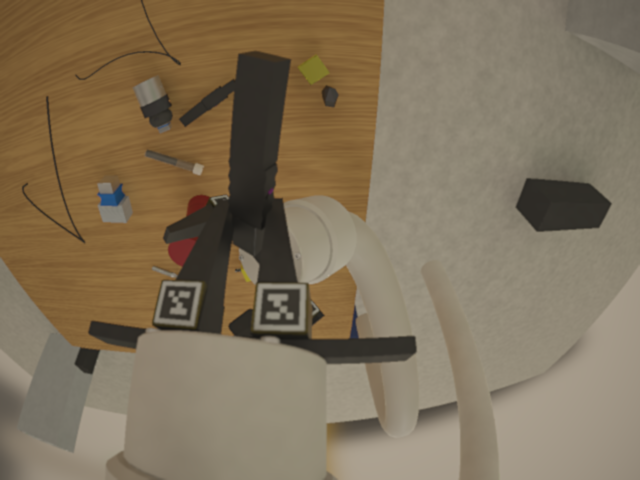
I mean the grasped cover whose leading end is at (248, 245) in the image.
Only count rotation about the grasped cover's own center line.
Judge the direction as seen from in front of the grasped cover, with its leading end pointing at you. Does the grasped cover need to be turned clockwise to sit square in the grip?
yes

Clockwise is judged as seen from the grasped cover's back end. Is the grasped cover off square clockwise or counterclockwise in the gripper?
clockwise
